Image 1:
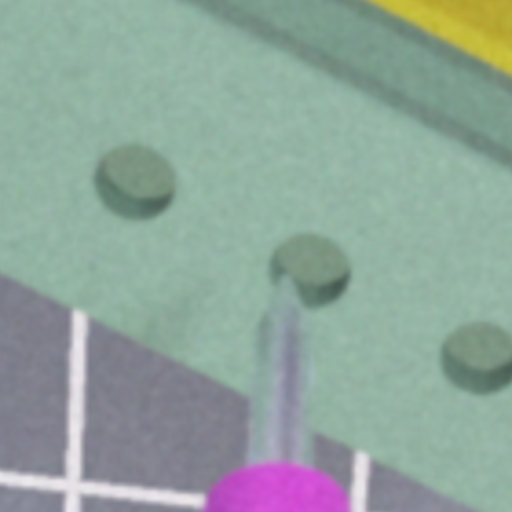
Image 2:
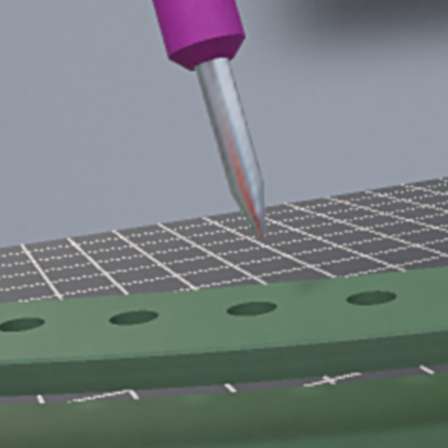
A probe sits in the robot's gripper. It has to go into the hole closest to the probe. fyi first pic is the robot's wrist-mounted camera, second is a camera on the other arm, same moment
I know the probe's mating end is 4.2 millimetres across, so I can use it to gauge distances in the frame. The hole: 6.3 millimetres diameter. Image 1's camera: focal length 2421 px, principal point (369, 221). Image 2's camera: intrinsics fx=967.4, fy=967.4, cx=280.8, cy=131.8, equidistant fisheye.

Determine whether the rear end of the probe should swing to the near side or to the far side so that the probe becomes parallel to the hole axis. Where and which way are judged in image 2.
Near side
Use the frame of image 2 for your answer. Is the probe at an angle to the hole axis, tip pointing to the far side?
No
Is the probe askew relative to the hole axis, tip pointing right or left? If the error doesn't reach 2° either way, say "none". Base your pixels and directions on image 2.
Right
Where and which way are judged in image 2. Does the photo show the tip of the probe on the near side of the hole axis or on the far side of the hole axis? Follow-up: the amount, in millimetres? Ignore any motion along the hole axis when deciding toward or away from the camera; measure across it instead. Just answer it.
Near side, 3.1 mm
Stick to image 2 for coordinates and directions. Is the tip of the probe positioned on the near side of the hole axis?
Yes
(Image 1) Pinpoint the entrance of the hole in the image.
(309, 271)
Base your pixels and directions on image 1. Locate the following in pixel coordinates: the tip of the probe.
(286, 277)
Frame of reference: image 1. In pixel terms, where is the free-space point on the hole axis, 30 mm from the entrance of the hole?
(258, 469)
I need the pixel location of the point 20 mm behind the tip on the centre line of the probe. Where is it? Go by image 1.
(279, 474)
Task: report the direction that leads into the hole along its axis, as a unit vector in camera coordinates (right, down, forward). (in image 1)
[0.09, -0.40, 0.91]
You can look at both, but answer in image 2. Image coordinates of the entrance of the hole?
(251, 308)
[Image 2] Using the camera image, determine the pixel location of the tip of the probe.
(262, 240)
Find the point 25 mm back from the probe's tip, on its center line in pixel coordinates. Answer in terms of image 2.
(204, 38)
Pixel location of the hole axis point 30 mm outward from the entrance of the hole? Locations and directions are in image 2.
(227, 63)
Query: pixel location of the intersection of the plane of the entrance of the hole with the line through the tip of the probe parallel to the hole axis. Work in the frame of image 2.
(269, 314)
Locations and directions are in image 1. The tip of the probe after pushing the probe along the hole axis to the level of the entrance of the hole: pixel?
(300, 226)
